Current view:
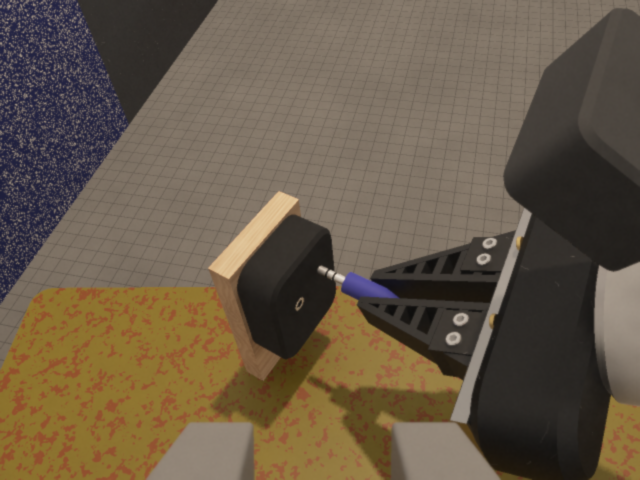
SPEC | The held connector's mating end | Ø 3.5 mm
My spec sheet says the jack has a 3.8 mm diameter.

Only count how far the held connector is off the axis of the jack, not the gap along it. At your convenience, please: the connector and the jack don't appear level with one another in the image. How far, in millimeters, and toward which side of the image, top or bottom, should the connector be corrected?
Toward the bottom, 17 mm
